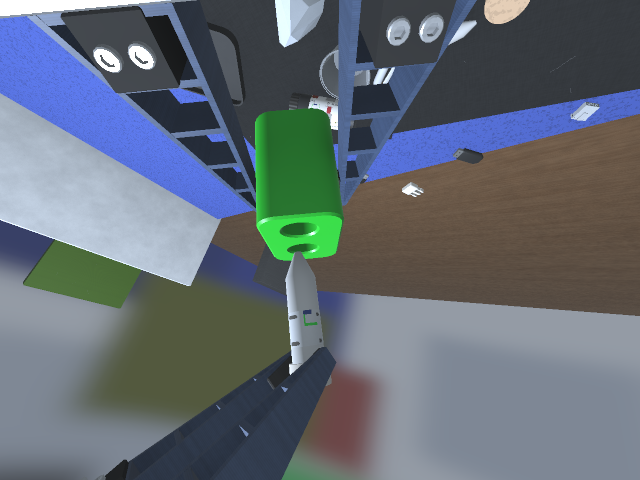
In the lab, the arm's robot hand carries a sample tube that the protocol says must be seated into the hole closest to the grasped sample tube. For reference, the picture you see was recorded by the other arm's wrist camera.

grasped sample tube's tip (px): [297, 252]
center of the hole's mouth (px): [303, 249]
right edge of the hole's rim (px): [317, 248]
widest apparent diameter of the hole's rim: 29 px
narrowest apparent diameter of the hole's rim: 9 px
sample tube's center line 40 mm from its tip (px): [306, 339]
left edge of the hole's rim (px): [288, 250]
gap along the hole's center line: 2.1 mm
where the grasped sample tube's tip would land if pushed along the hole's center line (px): [297, 248]
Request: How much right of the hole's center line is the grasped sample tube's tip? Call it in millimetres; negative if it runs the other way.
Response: -2.9
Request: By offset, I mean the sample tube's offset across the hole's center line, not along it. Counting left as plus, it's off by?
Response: 2.9 mm
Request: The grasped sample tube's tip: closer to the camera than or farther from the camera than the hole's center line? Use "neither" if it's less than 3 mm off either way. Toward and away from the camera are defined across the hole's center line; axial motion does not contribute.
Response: neither
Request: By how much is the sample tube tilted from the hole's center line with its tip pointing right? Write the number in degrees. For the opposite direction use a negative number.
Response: -1.7
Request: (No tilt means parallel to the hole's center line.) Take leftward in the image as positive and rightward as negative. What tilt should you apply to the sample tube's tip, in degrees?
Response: -1.7°
